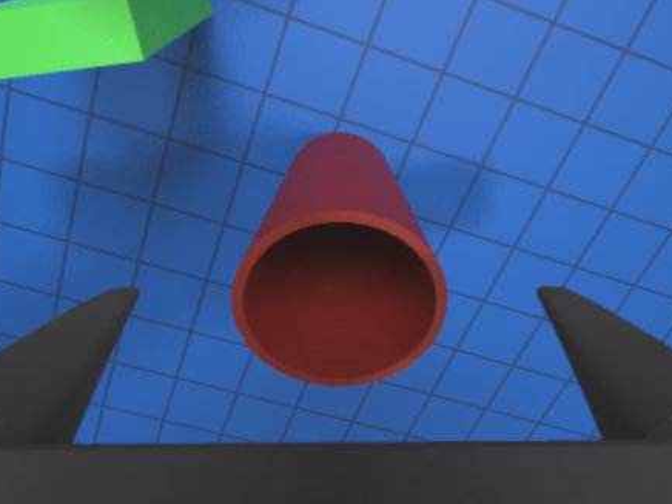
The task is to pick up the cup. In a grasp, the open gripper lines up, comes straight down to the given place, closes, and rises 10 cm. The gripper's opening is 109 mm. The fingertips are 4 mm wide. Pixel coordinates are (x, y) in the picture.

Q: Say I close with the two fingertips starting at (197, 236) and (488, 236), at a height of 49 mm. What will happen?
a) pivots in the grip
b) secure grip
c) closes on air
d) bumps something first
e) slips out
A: b
